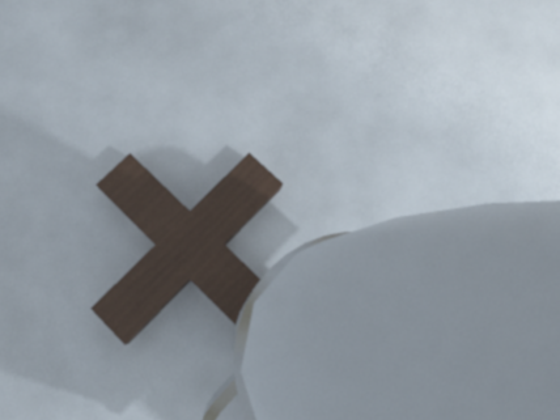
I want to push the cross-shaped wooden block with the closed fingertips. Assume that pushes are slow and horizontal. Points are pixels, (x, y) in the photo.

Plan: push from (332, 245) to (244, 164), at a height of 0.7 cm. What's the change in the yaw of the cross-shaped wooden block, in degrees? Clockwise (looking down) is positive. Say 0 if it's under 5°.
-26
